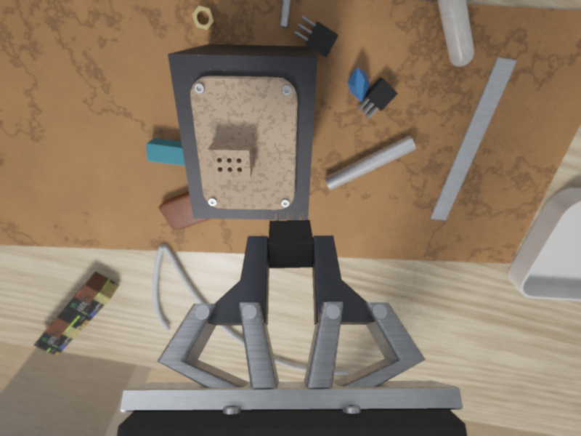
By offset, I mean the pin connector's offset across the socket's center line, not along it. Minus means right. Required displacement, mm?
32.6 mm
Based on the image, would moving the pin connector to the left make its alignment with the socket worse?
No
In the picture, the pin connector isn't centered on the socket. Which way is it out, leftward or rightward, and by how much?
Rightward, 32.6 mm
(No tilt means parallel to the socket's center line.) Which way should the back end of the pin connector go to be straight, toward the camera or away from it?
Away from the camera, by 2°.
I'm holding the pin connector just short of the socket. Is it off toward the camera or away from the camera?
It's off away from the camera.
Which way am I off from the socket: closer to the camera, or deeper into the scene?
Deeper into the scene.
